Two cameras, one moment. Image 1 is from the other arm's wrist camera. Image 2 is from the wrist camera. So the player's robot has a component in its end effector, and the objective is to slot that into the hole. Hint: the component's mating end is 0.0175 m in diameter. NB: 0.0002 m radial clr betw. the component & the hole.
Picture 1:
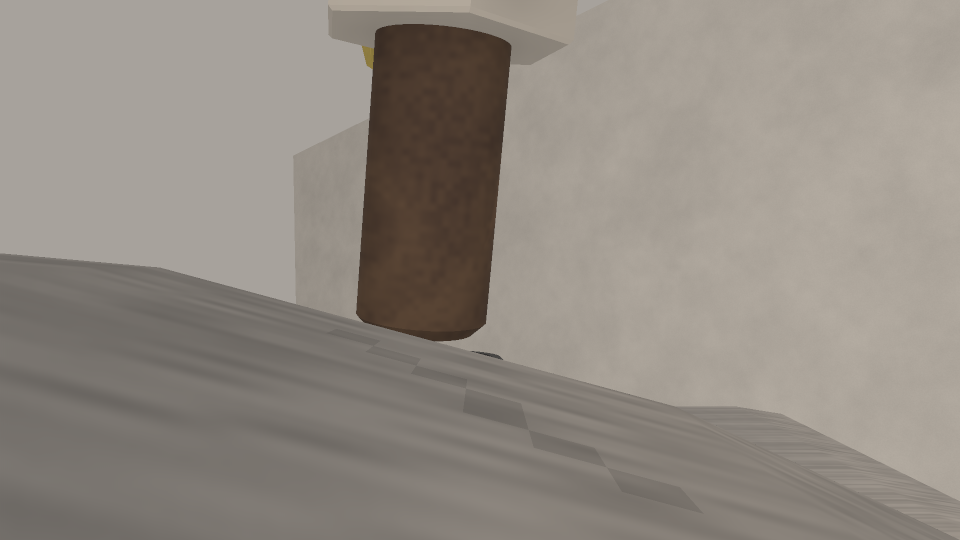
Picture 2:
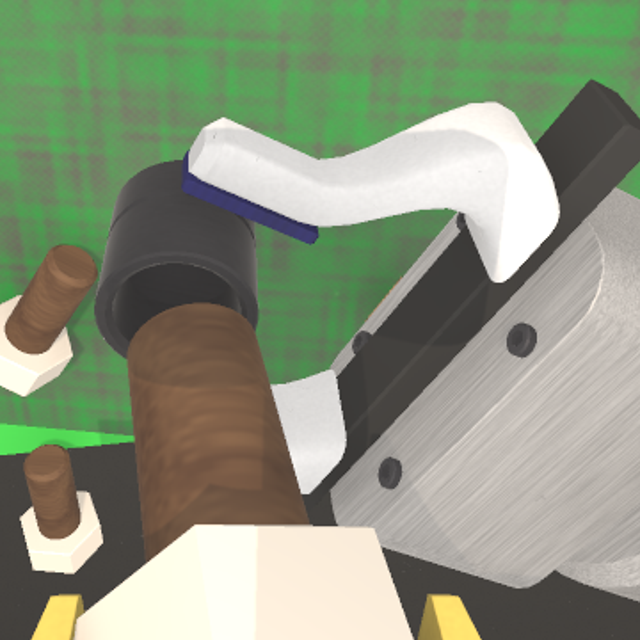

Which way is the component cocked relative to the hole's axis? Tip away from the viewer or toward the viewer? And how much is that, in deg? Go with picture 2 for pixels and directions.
2° away

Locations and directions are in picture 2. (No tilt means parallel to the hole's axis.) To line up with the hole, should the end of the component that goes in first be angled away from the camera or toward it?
toward

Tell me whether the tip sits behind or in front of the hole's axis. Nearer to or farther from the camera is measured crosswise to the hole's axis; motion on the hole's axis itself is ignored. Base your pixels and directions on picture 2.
Behind

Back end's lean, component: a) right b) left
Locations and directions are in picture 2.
a

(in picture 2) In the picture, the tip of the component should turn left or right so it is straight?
right

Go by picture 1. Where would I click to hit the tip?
(420, 328)

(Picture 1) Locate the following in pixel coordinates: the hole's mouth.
(421, 357)

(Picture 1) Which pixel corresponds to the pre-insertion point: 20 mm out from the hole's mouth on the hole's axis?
(421, 213)

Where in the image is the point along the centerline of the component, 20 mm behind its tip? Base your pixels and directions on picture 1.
(432, 180)

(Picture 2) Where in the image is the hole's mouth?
(176, 317)

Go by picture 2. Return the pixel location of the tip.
(191, 345)

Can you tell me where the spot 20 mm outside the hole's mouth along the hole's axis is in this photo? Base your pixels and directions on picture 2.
(167, 435)

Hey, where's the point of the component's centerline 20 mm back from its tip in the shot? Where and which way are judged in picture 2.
(214, 467)

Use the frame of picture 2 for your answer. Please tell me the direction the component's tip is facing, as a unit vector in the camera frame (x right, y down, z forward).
[-0.17, -0.53, 0.83]

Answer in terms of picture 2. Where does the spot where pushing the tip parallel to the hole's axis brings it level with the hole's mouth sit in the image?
(192, 323)

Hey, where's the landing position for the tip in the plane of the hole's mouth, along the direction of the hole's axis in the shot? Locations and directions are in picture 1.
(420, 359)

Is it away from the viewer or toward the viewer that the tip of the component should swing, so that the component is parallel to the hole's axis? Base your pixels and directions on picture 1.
Toward
